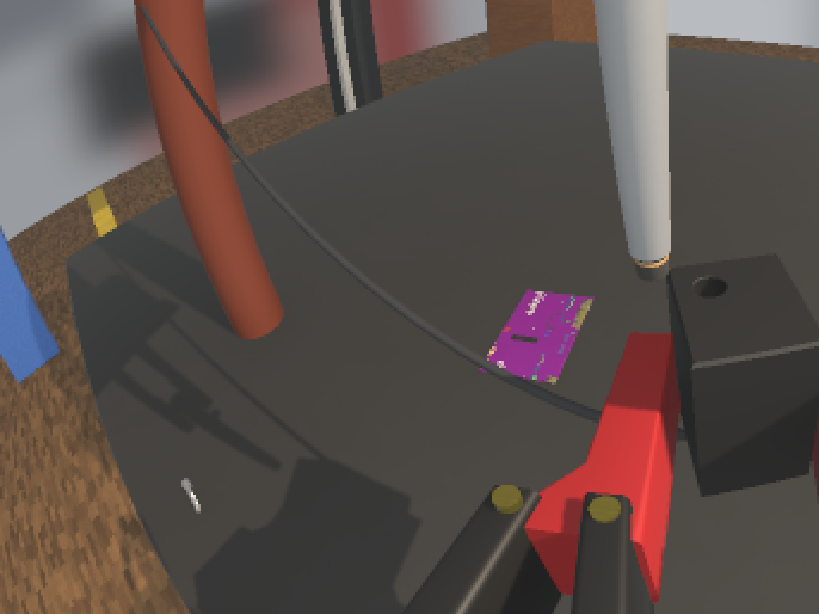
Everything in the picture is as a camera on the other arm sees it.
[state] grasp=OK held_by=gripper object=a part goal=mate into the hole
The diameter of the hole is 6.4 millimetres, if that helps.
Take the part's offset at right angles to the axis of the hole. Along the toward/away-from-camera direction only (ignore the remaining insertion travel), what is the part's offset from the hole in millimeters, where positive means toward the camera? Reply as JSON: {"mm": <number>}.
{"mm": 3}
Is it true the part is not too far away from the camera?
Yes
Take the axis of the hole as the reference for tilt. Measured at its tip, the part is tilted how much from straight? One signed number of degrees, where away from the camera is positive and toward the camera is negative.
+2°
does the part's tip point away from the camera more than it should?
yes
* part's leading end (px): (652, 271)
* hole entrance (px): (709, 286)
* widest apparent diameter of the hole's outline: 34 px
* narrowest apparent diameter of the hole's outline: 20 px
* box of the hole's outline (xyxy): [692, 276, 726, 297]
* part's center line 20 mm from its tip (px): (642, 169)
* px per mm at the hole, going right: 5.3
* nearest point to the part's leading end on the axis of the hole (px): (709, 259)
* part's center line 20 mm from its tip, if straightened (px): (644, 168)
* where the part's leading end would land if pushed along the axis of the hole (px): (655, 298)
